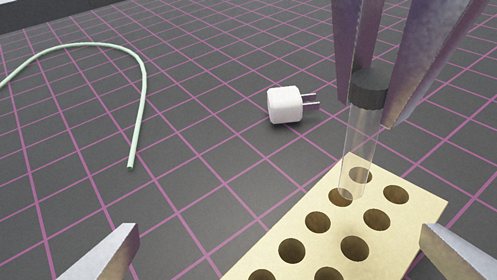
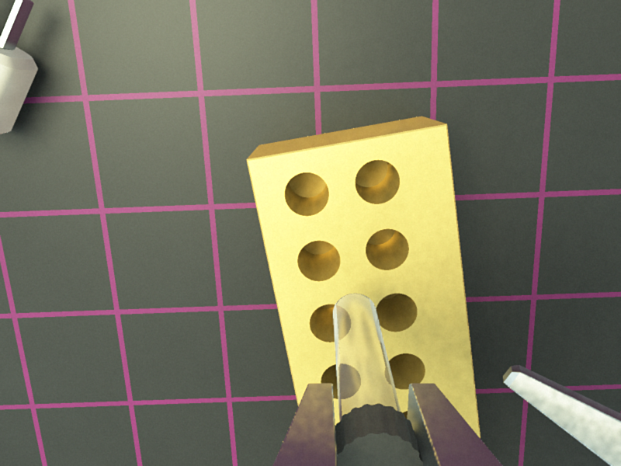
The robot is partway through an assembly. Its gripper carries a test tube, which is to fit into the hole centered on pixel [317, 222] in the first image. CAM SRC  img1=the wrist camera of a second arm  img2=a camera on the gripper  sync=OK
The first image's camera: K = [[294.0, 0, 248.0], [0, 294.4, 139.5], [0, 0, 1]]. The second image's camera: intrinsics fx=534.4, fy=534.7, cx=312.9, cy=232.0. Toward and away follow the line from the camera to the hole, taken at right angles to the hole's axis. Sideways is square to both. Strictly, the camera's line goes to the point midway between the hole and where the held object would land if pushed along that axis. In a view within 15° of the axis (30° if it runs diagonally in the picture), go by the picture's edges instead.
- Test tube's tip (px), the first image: x=350, y=190
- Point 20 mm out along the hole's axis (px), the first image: x=321, y=195
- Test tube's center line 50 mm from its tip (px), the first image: x=371, y=89
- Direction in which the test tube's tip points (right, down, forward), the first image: [0.10, 0.74, 0.67]
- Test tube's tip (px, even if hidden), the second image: x=354, y=311
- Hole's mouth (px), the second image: x=330, y=323
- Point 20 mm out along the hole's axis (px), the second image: x=332, y=358
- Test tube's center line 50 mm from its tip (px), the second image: x=375, y=451
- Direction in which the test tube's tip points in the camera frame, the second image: [0.01, -0.28, 0.96]
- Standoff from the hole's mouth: 18.5 mm
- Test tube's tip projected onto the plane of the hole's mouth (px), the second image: x=349, y=283
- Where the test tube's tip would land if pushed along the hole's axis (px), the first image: x=344, y=215
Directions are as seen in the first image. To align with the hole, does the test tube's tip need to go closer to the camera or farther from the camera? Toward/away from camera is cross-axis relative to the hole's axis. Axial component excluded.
Closer
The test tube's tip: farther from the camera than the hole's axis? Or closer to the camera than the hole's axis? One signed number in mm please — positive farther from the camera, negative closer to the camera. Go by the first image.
+6.8
